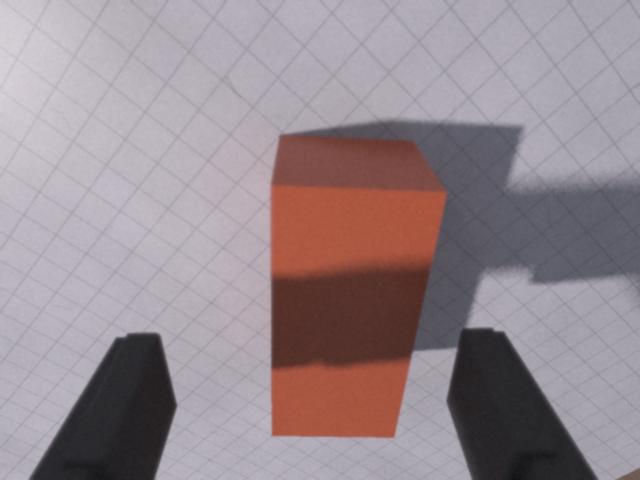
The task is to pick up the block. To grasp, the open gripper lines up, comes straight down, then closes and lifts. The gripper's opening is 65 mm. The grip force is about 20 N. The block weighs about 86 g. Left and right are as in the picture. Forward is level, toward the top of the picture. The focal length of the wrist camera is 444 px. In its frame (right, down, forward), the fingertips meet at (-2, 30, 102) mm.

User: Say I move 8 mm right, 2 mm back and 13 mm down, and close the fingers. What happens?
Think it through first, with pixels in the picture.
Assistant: Open fingertips: (215, 337) and (466, 333)
Their height above the table: 30 mm
Way in: clear.
The fingers overlap it by 4 mm from their tips.
Width at the pads: 36 mm
Once gripped, the pads press on it head-on.
Weight: about 86 g
Center of mass: (339, 293), 4 mm horizontally from the middle of where it's gripped
The pads can hold that.
Answer: It's held firmly, and lifts cleanly.
